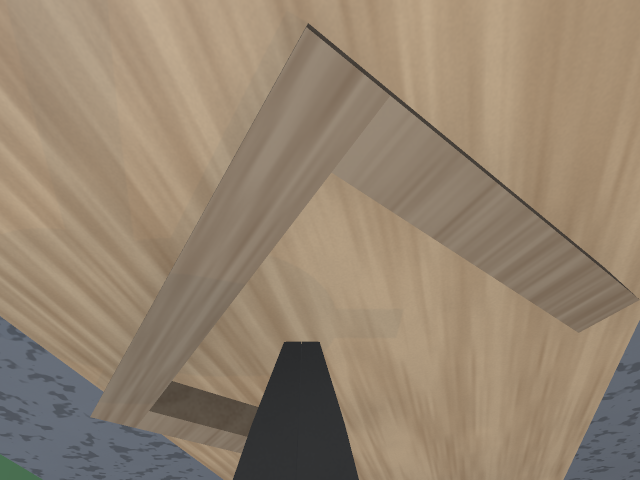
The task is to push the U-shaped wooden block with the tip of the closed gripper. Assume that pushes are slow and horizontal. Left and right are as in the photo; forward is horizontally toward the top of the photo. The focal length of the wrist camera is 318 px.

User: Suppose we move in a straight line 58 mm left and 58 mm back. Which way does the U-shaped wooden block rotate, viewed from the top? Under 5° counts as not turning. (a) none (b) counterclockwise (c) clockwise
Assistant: a

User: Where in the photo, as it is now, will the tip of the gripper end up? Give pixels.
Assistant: [175, 426]
